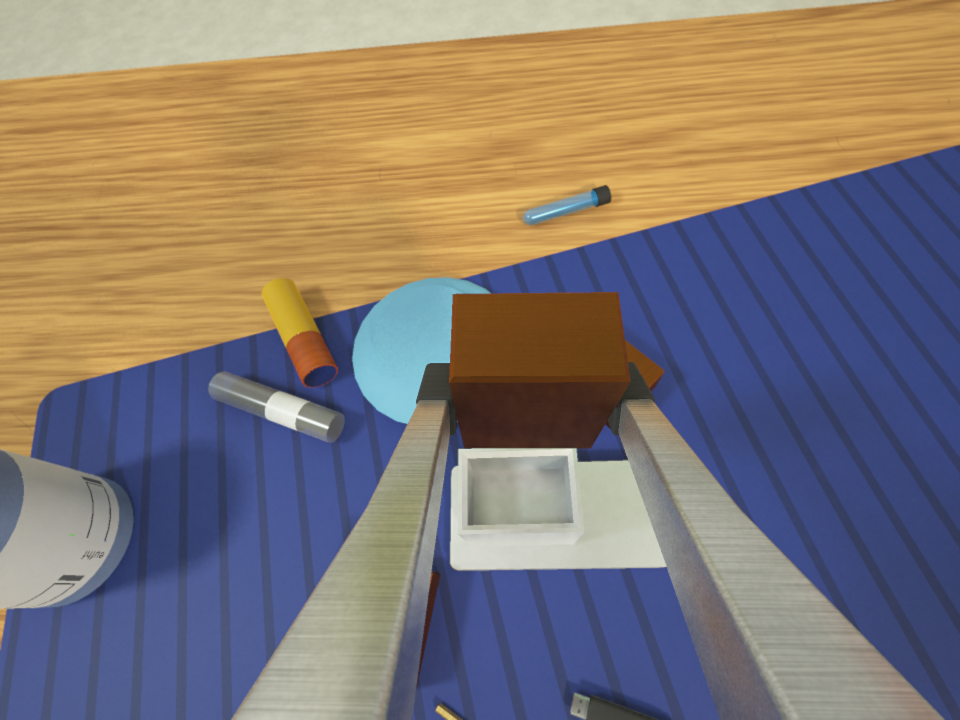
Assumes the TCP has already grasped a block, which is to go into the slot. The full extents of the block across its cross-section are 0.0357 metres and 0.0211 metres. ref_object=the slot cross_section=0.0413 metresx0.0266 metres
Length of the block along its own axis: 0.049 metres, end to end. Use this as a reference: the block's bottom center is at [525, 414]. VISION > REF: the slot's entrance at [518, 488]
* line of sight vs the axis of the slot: 10.9°
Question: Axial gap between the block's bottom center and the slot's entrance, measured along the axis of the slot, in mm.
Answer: Unclear from nearly end-on: probably 55 to 76 mm. A look from the side would settle it.
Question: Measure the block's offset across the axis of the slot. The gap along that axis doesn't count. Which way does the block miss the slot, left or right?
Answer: right
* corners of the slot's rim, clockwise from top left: [467, 457], [567, 454], [573, 522], [466, 524]
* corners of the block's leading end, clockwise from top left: [469, 384], [581, 384], [586, 446], [467, 446]
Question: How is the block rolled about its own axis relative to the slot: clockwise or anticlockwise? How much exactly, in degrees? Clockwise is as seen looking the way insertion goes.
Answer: clockwise, 1.1°
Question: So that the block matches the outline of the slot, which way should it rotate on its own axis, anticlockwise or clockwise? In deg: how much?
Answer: anticlockwise, 1.1°
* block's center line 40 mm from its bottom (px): [534, 352]
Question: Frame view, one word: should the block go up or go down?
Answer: down
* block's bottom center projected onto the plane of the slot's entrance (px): [527, 464]
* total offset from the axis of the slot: 10 mm
